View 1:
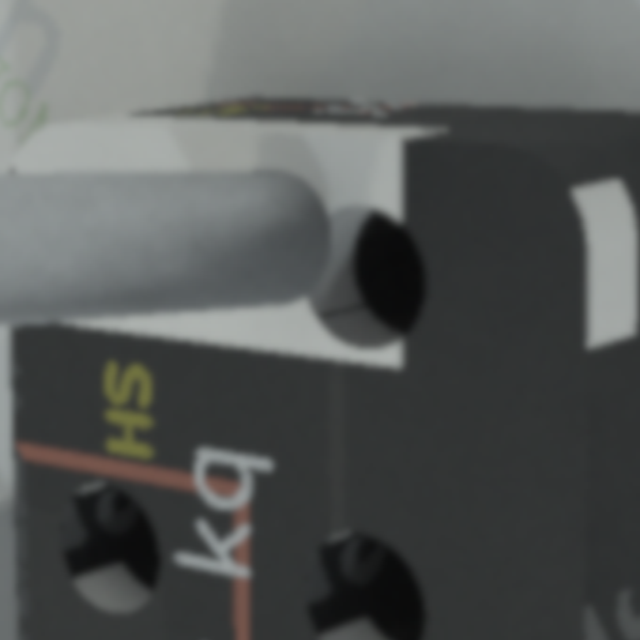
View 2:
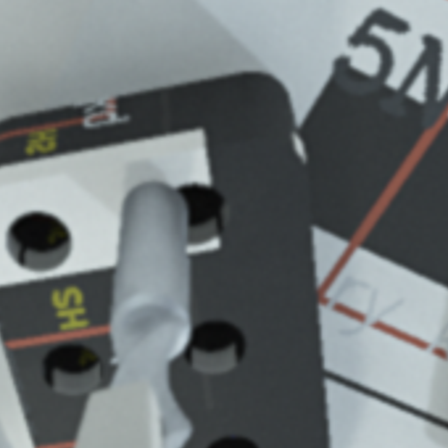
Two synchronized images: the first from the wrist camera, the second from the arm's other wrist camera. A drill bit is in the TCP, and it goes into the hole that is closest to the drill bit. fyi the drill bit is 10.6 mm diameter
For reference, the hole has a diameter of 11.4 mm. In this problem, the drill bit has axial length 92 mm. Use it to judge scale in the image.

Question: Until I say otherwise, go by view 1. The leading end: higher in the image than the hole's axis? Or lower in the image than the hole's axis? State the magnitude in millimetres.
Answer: Higher, 4.3 mm
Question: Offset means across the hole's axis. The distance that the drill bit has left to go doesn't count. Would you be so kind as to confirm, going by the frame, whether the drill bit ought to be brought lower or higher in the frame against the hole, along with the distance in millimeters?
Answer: Lower, 4.3 mm
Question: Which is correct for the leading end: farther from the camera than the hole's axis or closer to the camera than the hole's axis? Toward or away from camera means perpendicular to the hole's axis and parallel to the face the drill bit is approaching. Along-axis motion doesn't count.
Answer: Farther
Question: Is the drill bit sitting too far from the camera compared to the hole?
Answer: Yes
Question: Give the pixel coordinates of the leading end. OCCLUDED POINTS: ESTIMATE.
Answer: (283, 238)
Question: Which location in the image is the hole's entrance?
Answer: (363, 278)
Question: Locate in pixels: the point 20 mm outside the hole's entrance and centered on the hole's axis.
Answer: (200, 315)
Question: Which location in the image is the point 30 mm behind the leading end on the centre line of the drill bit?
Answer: (22, 248)
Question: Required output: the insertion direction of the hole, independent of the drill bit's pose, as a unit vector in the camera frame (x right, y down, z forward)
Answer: [0.74, -0.14, 0.66]
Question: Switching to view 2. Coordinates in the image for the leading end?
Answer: (153, 210)
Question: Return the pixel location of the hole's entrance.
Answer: (193, 215)
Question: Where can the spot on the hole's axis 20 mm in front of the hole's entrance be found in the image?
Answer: (198, 279)
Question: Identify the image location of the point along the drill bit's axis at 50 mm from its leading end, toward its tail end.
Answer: (148, 365)
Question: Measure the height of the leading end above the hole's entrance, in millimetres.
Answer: 1.8 mm
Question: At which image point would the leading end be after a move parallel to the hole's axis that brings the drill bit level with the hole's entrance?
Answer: (153, 205)
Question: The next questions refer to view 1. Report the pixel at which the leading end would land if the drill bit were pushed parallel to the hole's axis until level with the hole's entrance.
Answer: (297, 235)
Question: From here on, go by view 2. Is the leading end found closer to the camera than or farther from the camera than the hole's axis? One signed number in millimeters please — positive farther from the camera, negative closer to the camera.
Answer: -2.2
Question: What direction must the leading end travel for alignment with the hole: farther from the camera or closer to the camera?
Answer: Farther
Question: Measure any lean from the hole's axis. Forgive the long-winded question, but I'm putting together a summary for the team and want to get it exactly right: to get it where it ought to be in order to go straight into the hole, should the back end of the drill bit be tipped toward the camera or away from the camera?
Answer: Away
